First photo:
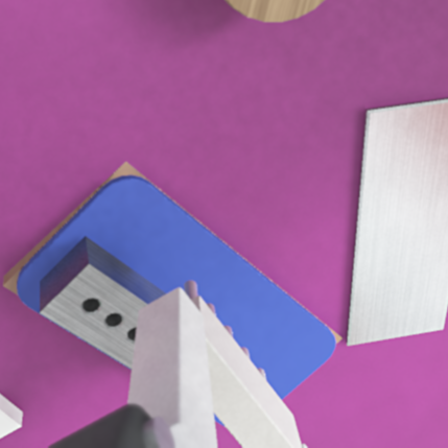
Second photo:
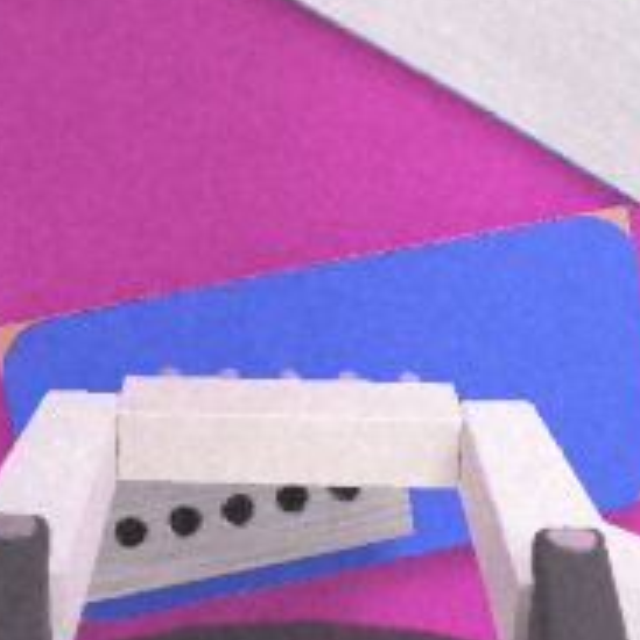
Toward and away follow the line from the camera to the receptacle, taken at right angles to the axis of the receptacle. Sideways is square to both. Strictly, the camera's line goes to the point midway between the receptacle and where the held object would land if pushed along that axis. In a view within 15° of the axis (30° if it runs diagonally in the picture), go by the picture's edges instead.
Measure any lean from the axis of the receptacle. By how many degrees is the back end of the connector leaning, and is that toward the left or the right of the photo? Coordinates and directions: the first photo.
10°, toward the left.
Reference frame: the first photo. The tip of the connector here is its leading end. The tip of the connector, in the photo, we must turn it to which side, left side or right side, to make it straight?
left
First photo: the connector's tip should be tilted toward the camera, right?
yes
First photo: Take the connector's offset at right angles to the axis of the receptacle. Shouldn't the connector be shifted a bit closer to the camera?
No
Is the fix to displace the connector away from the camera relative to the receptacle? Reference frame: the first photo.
Yes
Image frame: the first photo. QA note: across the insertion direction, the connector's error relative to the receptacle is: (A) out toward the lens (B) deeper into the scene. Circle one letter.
A
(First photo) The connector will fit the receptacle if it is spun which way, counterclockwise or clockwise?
counterclockwise
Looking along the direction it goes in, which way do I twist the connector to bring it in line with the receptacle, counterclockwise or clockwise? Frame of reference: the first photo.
Twist it 11° counterclockwise.
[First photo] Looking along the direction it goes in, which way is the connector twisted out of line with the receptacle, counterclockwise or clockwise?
It's twisted 11° clockwise out of line.
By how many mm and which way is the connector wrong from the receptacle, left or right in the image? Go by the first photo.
22.2 mm right
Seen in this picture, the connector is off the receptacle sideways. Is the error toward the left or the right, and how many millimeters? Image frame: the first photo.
Toward the right, 22.2 mm
